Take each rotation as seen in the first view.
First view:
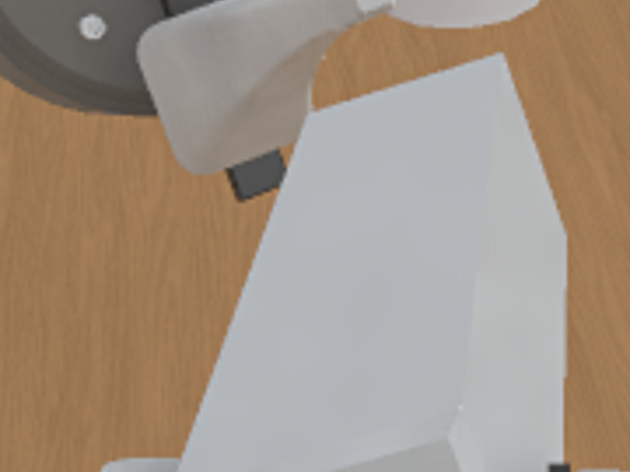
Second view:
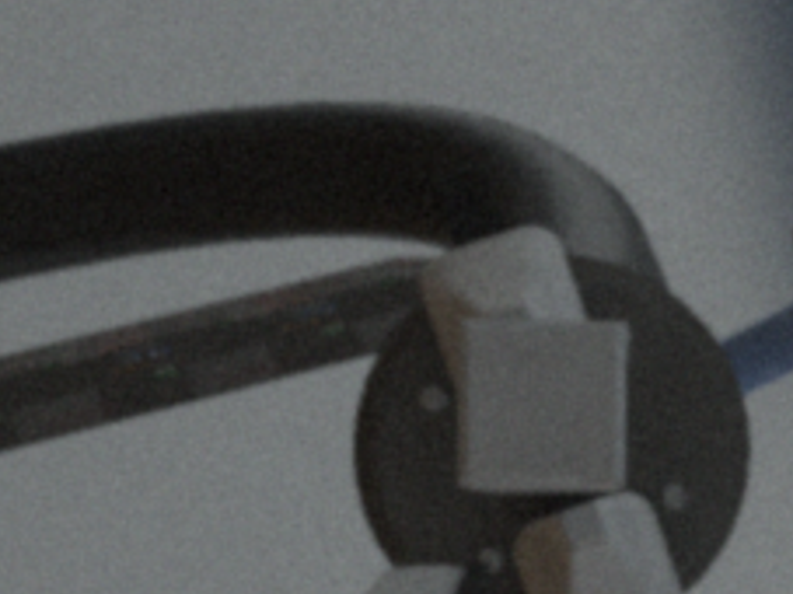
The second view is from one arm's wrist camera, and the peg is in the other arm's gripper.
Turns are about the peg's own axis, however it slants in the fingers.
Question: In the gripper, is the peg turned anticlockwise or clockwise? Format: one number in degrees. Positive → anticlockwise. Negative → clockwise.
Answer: 20
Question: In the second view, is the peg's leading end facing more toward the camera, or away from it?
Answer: Toward
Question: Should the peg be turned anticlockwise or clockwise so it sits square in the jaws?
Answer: Clockwise
